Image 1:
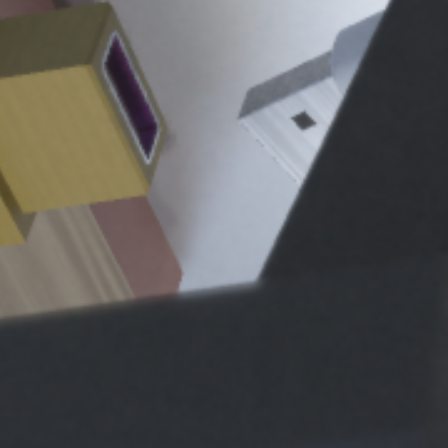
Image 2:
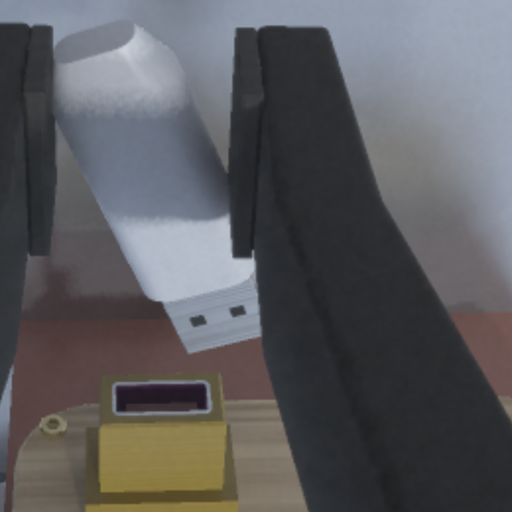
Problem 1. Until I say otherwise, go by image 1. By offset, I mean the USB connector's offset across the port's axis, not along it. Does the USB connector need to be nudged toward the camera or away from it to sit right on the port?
Toward it

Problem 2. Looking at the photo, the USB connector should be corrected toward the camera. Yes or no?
Yes

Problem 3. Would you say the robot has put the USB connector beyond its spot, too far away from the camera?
Yes

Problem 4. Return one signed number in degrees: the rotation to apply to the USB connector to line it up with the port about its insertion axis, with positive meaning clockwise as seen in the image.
-2

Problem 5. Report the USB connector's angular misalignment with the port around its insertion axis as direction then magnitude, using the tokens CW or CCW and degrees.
CW 2

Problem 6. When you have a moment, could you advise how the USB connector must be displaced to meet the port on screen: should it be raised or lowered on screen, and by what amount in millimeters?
Raised, 7 mm

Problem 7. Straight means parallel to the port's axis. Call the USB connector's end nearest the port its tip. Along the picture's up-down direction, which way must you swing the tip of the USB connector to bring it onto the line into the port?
Upward

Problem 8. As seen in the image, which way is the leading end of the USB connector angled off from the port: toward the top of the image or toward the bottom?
bottom

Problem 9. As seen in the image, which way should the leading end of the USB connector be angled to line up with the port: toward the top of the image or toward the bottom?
top

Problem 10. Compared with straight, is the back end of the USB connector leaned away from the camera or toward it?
Toward the camera
